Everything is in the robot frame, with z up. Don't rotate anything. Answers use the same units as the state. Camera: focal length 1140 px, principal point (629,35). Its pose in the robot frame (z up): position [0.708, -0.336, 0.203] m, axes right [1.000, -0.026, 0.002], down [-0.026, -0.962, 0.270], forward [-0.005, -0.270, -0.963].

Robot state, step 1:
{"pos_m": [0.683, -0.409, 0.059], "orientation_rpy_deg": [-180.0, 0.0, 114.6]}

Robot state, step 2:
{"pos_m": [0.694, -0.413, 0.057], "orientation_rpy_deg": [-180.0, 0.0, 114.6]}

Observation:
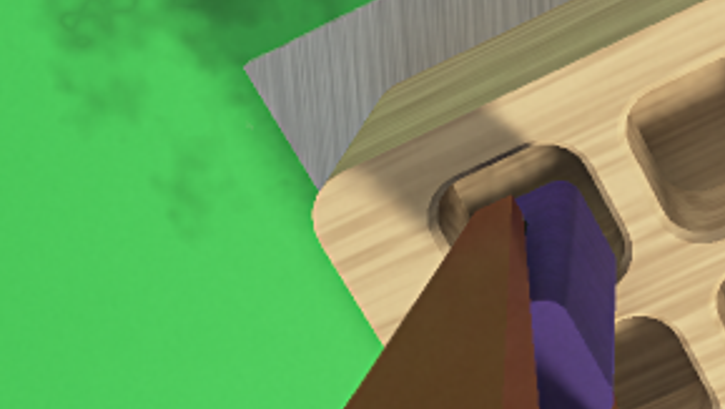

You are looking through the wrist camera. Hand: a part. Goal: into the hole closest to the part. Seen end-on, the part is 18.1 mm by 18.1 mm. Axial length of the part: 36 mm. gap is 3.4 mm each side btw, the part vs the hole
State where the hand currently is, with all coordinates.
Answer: [0.694, -0.413, 0.057]
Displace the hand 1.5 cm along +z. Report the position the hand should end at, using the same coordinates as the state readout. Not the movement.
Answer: [0.694, -0.413, 0.072]
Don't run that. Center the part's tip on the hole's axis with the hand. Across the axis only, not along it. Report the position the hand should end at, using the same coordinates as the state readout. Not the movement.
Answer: [0.692, -0.411, 0.057]
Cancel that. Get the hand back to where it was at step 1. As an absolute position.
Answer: [0.683, -0.409, 0.059]
